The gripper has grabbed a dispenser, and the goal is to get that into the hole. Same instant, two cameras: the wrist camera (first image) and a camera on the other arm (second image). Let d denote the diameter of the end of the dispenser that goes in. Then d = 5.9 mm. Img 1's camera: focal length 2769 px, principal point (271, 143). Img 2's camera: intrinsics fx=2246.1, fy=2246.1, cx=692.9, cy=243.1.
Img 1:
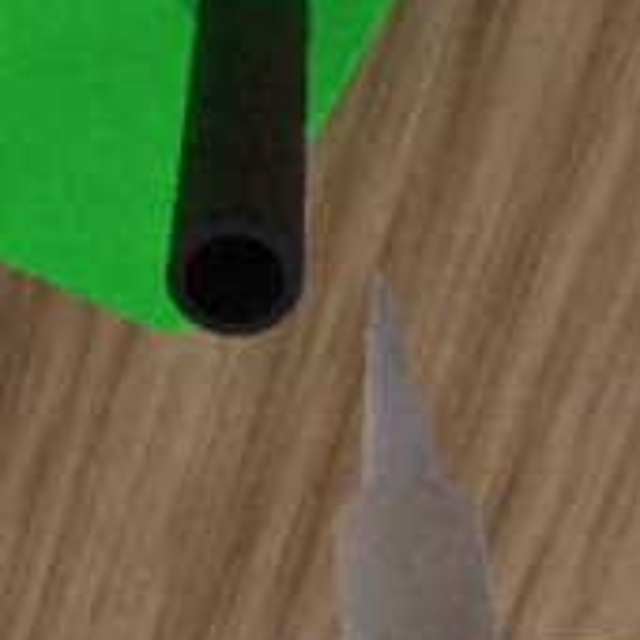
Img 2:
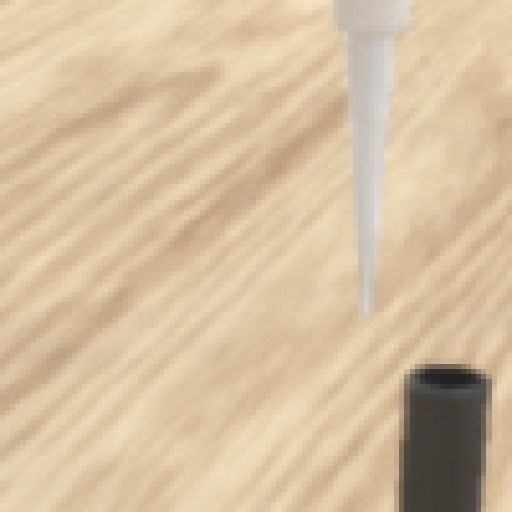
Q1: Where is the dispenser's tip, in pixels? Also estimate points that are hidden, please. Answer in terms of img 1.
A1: (377, 277)

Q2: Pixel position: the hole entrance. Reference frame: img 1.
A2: (234, 279)

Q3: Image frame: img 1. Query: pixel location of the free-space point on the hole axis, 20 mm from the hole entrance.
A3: (224, 414)

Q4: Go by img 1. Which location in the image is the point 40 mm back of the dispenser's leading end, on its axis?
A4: (413, 574)

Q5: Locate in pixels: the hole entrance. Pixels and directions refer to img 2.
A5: (448, 377)

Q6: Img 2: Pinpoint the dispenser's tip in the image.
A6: (365, 313)

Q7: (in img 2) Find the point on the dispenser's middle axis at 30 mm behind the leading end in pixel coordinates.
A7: (369, 69)

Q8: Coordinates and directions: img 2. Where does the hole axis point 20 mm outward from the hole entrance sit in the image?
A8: (459, 222)

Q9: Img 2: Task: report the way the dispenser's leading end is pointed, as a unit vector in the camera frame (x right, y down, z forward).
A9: [-0.06, 0.94, 0.33]

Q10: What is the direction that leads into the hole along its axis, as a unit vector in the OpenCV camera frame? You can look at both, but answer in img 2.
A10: [-0.10, 0.95, 0.29]

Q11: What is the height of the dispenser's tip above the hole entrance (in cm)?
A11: 1.0 cm

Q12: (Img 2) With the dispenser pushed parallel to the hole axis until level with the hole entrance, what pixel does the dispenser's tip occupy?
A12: (360, 391)

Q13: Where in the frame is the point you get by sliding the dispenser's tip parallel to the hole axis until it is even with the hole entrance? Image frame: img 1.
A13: (376, 215)

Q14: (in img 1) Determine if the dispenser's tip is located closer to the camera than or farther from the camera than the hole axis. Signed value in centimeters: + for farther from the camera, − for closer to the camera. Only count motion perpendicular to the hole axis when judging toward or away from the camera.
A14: -0.6

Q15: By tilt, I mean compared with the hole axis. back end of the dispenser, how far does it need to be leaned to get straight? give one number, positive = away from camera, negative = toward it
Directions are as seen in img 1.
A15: +2°

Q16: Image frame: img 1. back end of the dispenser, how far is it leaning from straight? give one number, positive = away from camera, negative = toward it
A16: -2°

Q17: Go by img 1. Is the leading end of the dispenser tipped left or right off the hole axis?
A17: Left
